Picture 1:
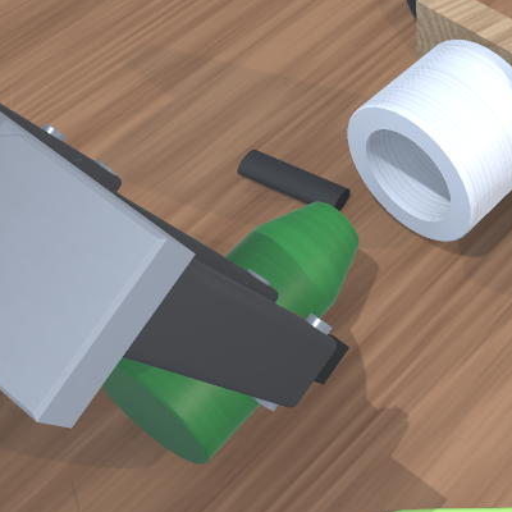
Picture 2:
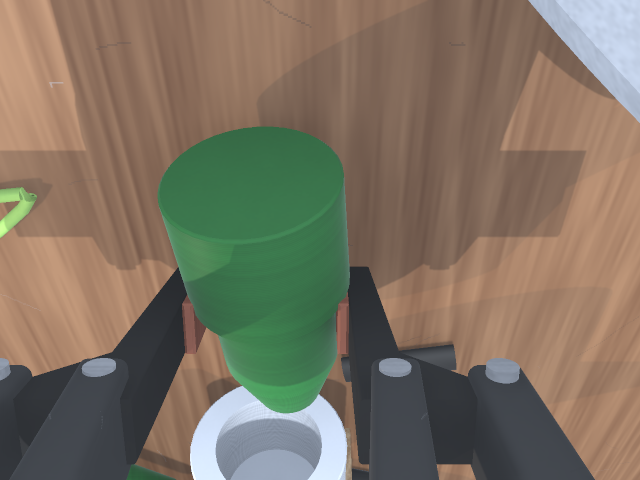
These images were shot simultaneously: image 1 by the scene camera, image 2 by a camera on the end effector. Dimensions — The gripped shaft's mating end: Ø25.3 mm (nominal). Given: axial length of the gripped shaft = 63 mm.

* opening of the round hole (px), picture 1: (407, 176)
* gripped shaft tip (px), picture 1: (334, 226)
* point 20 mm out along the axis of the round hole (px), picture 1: (352, 225)
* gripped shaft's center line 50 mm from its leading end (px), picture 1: (189, 372)
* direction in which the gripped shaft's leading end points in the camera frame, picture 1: [0.56, -0.68, 0.48]
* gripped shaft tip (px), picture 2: (288, 385)
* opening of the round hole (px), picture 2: (268, 445)
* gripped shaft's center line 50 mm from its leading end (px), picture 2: (260, 231)
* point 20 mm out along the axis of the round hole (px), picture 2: (264, 402)
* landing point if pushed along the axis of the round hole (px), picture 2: (291, 430)
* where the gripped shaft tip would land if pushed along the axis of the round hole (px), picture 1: (390, 177)
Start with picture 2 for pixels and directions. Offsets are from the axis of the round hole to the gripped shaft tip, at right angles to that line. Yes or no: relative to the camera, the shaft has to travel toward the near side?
Yes
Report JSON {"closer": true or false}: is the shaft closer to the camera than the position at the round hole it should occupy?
{"closer": false}
